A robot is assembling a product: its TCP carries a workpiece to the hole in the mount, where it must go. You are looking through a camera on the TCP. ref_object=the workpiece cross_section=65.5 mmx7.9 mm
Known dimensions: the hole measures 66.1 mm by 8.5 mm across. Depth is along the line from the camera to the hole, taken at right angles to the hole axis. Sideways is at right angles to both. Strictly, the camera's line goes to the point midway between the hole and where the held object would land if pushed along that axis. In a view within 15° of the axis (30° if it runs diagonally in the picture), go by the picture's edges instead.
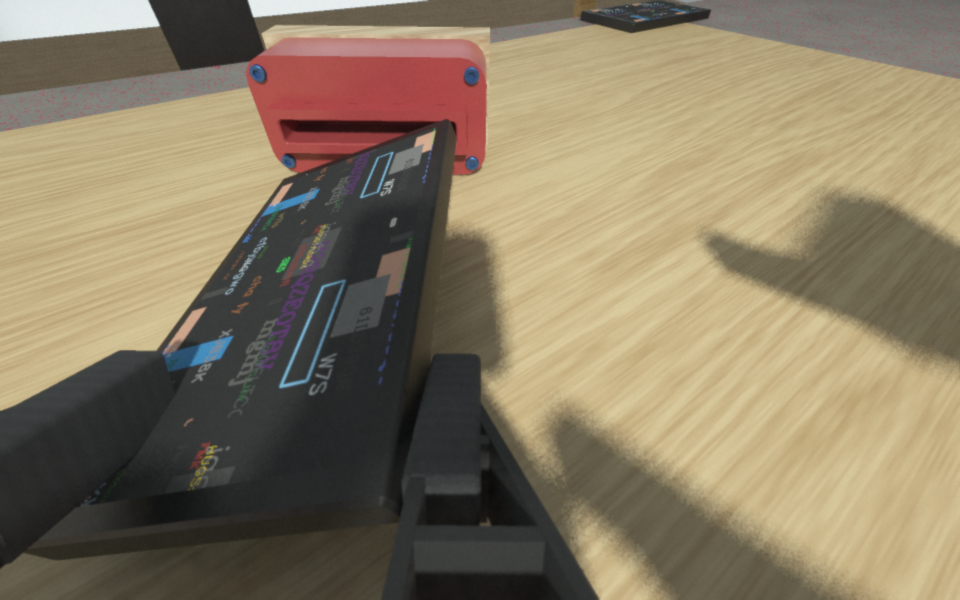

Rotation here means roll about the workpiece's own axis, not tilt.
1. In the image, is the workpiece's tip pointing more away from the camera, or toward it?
away

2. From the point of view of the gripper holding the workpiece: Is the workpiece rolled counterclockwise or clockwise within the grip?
counterclockwise

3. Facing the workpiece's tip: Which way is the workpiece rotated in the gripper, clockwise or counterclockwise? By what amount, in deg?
clockwise, 19.9°

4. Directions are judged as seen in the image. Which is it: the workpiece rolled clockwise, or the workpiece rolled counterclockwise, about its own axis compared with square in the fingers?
counterclockwise

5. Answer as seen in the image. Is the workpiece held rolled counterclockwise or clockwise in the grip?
counterclockwise
